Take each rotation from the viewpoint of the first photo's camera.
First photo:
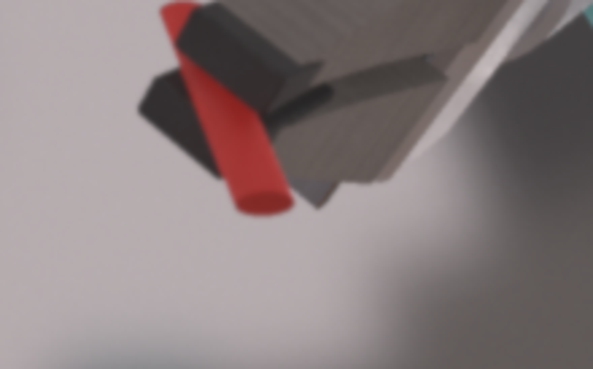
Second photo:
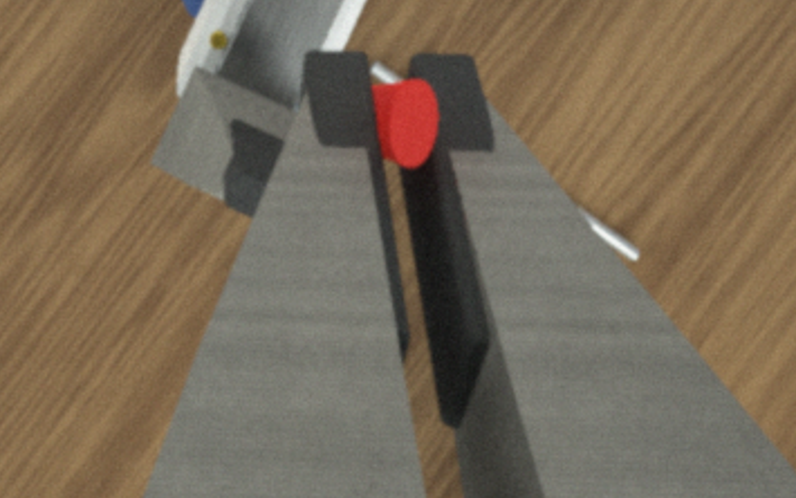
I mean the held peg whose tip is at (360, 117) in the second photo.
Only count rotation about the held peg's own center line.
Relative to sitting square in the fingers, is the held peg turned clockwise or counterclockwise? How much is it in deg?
counterclockwise, 10°

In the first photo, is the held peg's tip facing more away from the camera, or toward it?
toward
